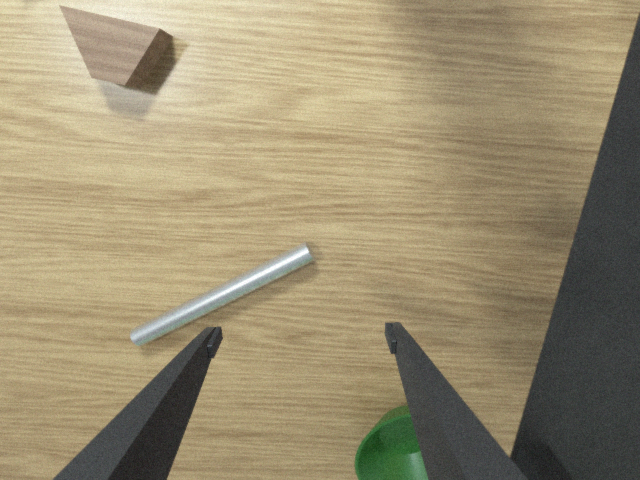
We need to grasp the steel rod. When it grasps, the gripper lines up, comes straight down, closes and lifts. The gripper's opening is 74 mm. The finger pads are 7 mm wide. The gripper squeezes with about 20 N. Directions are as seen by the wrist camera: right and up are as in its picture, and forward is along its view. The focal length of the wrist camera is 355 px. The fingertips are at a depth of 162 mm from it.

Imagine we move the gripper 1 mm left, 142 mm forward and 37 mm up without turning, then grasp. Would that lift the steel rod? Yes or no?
No
